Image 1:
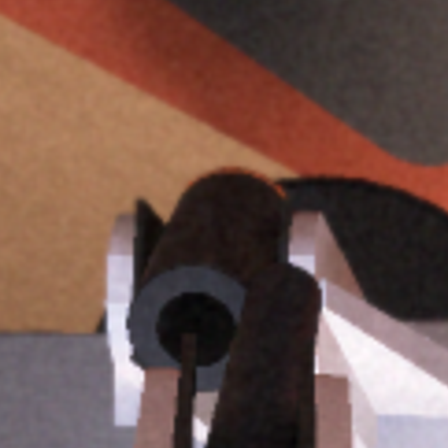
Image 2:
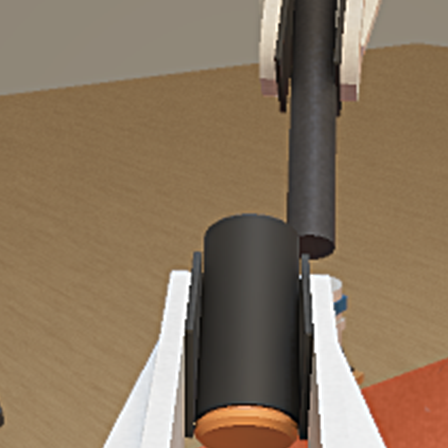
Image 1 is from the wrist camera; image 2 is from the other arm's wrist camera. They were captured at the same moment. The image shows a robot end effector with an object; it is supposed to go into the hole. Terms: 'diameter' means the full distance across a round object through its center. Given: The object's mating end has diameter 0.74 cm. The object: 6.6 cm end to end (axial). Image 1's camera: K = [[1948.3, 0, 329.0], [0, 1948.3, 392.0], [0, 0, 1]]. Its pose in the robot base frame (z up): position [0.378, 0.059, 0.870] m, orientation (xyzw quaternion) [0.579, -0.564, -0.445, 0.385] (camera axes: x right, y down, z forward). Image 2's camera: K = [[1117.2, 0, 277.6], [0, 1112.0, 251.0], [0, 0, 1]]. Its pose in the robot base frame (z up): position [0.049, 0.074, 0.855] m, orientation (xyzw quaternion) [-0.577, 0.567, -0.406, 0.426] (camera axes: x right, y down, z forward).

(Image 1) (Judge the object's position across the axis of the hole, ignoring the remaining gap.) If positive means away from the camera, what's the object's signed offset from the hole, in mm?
-6 mm
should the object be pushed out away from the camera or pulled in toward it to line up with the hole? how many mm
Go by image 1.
pushed out away from the camera, 6 mm
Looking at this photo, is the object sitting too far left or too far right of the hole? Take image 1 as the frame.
It's sitting too far right.
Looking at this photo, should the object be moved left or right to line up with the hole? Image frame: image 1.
It should be moved left.
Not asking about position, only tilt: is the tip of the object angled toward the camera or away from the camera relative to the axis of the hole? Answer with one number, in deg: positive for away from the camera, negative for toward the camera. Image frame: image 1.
0.6
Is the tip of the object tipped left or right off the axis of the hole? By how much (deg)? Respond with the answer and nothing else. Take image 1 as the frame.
1.1° left
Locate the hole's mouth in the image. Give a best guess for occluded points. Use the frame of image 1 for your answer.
(196, 329)
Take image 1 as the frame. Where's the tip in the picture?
(284, 299)
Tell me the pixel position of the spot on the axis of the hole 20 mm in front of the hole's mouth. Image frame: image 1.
(163, 416)
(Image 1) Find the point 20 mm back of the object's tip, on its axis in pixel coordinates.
(265, 383)
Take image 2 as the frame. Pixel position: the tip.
(310, 247)
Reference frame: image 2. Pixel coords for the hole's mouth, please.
(251, 237)
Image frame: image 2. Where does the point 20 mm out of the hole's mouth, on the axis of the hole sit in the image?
(254, 125)
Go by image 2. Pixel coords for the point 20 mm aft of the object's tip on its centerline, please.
(312, 137)
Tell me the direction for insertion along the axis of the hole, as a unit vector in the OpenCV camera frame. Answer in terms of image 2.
[-0.01, 0.87, -0.50]
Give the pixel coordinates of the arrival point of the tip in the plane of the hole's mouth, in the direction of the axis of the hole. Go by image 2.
(310, 250)
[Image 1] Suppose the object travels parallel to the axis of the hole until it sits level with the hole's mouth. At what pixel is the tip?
(284, 297)
